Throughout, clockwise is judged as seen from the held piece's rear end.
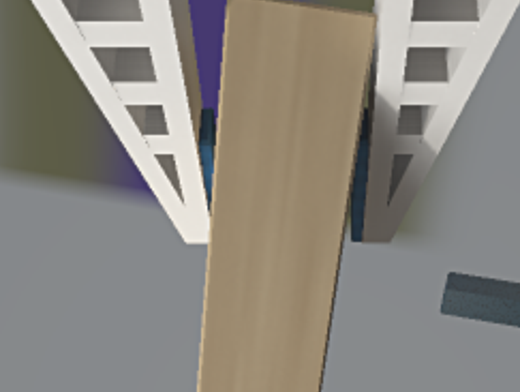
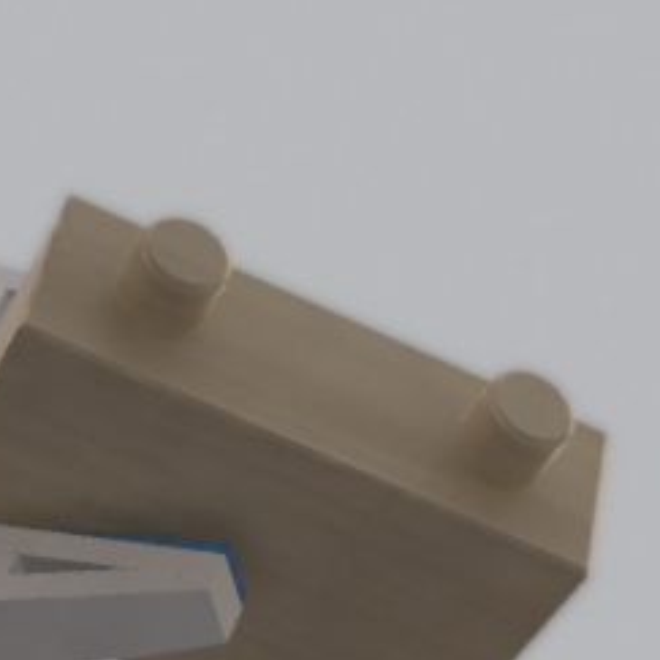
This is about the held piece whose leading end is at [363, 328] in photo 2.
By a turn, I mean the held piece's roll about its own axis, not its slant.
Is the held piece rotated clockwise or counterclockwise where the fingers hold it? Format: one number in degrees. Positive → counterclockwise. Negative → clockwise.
-7.8
